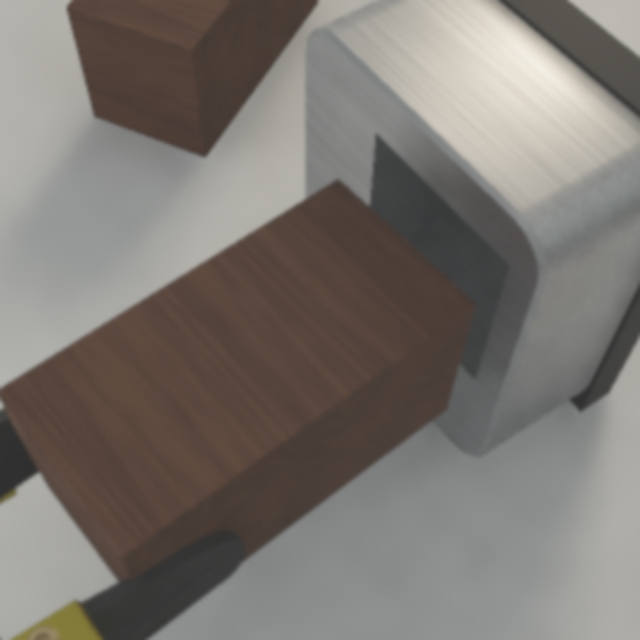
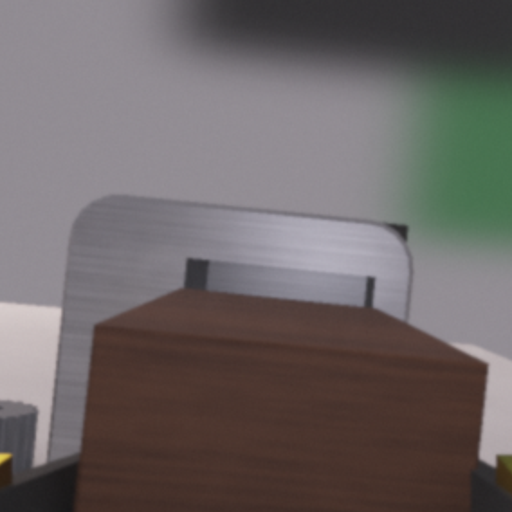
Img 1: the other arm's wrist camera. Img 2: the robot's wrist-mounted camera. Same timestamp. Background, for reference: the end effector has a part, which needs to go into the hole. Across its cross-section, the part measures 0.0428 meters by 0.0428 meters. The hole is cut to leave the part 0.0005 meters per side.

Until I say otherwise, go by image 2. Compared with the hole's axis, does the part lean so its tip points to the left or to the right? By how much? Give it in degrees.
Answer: left, 4.5 degrees
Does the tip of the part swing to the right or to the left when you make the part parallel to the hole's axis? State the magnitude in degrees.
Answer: right, 4.5 degrees
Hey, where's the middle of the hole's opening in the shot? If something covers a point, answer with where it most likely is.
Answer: (271, 361)
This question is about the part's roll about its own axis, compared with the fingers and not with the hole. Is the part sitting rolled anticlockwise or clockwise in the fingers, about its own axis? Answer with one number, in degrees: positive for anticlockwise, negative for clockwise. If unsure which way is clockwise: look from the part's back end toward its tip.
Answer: -6.2
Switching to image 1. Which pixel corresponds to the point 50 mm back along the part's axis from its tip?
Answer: (220, 419)
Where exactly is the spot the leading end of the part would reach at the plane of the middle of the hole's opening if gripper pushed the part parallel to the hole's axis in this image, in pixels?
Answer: (426, 281)
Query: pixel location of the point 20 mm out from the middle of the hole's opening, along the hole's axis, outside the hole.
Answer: (355, 303)
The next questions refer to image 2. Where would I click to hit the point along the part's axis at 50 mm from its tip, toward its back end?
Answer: (271, 456)
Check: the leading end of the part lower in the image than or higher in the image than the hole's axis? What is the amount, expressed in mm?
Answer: lower, 6.1 mm
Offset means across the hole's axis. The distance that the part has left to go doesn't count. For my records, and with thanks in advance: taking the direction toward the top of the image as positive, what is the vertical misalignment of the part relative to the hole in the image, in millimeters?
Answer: -6.1 mm
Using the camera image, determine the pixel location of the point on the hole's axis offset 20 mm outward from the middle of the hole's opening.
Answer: (264, 375)
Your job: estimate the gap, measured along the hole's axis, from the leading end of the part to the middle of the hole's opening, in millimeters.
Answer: 8.7 mm
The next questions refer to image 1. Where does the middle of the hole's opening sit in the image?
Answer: (427, 262)
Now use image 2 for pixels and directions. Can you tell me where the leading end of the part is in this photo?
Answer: (269, 395)
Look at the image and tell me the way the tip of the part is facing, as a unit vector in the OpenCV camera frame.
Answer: [-0.08, 0.00, 1.00]
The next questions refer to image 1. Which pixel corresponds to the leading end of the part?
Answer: (396, 298)
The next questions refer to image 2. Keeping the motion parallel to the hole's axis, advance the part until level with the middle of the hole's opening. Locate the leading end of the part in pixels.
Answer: (272, 388)
